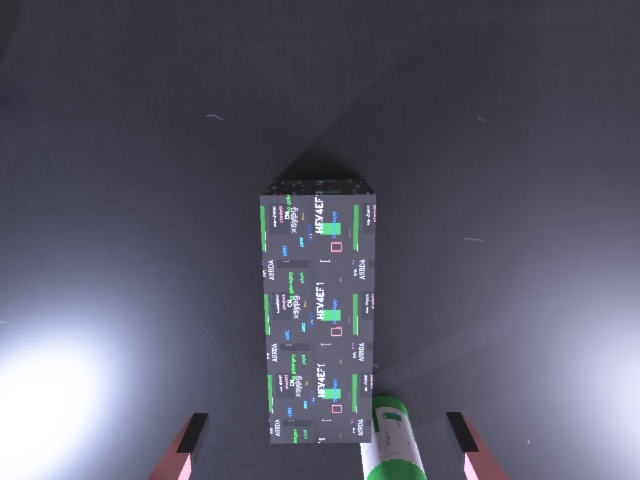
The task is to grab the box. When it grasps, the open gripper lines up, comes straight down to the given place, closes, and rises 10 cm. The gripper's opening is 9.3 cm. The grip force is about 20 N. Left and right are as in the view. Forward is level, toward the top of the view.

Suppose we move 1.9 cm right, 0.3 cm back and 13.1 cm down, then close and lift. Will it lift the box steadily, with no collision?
No

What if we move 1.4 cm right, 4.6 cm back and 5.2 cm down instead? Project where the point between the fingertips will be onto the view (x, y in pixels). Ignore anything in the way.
[352, 433]

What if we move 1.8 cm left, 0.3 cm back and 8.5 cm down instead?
[295, 331]
